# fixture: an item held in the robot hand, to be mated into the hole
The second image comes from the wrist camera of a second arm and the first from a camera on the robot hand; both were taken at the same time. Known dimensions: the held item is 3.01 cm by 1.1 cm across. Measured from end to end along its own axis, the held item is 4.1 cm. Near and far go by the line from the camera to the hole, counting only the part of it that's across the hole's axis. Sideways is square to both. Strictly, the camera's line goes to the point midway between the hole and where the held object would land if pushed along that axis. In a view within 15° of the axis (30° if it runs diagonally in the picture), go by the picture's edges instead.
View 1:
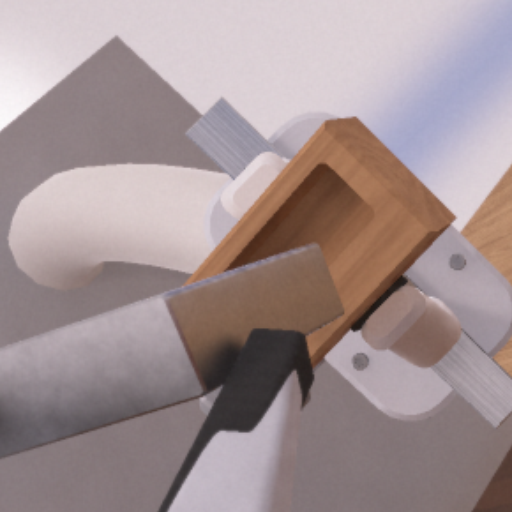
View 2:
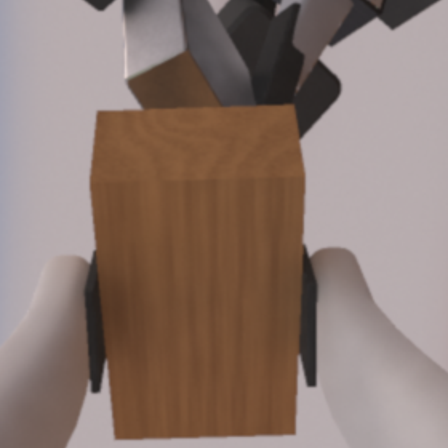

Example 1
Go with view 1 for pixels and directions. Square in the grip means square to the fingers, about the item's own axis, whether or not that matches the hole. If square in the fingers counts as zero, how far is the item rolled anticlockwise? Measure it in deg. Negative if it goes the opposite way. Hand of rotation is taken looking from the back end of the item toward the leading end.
21
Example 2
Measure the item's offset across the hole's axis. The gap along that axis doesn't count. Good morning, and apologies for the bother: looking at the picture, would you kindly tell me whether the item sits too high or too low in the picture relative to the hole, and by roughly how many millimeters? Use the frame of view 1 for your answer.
Too low, by 3.9 mm
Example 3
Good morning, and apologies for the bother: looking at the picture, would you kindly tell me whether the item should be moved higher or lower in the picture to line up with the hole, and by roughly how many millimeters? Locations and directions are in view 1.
Higher, by 3.9 mm
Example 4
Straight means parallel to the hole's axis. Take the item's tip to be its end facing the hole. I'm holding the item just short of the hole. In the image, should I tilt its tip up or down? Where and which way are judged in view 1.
Up
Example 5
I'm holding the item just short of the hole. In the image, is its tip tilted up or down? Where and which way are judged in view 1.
Down
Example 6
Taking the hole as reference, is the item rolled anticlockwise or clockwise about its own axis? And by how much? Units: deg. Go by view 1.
27° clockwise
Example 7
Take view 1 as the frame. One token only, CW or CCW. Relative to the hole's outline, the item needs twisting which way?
CCW
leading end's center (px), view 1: (240, 308)
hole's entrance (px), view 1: (290, 252)
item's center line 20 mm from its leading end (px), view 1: (168, 339)
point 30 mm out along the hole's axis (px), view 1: (212, 290)
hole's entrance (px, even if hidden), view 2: (180, 243)
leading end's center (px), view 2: (202, 139)
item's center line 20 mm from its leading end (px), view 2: (194, 77)
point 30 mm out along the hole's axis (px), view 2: (179, 132)
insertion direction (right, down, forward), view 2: [0.01, 0.61, -0.79]
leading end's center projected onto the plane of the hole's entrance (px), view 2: (205, 232)
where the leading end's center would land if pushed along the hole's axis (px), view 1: (299, 275)
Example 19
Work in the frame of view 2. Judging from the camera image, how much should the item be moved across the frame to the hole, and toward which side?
3.5 mm toward the left
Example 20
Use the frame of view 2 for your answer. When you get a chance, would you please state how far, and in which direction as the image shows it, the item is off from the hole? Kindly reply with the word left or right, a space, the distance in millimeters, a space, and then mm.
right 3.5 mm
